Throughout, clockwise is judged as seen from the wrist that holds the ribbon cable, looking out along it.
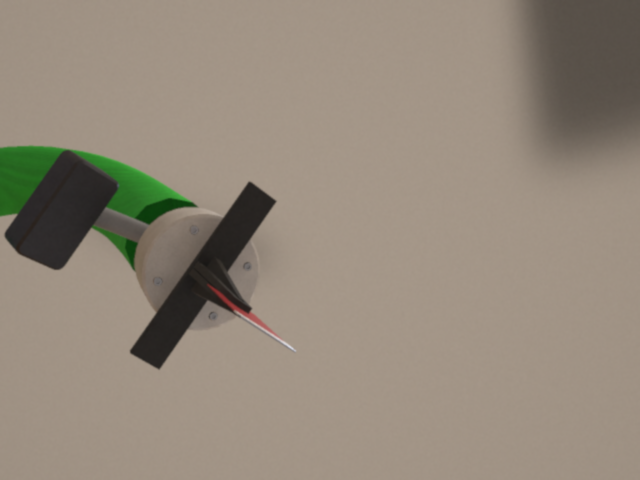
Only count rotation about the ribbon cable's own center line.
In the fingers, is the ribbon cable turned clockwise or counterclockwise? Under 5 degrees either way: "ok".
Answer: ok
